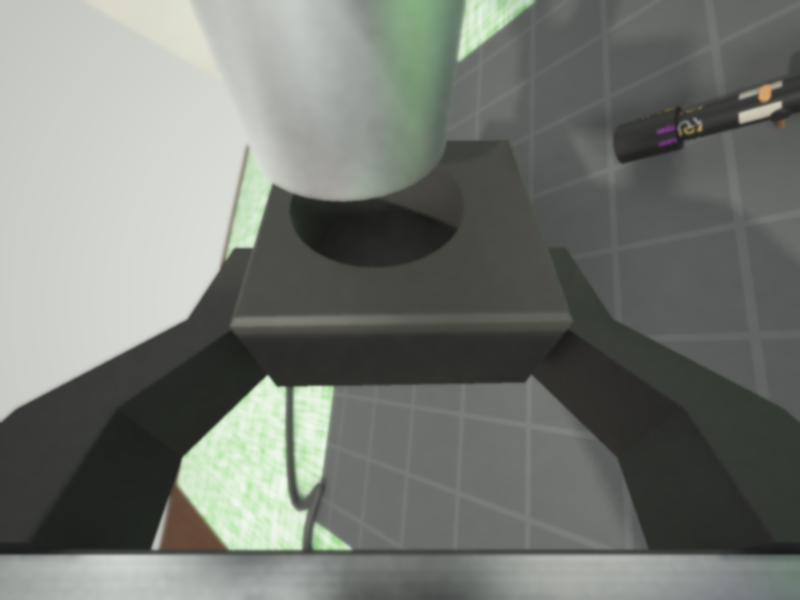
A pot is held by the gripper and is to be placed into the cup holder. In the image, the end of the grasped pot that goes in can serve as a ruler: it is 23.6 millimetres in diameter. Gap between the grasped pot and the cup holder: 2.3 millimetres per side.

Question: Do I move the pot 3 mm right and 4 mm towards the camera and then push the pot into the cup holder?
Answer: No. That move goes the wrong way. Shift the pot 3 mm right and 4 mm away from the camera. Then slide it straight in.

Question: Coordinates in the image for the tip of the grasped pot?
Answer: (350, 137)

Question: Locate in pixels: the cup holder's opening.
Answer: (377, 200)

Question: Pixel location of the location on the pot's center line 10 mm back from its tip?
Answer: (338, 43)

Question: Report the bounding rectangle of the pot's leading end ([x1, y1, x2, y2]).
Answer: [253, 92, 445, 200]

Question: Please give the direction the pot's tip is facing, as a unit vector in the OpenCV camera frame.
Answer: [0.00, 0.57, 0.82]

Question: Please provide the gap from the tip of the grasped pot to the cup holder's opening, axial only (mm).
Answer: 13 mm

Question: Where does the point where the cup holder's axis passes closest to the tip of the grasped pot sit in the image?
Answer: (372, 119)

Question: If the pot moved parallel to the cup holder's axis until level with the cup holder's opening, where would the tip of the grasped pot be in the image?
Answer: (360, 219)

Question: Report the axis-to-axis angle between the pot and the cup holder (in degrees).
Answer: 0°
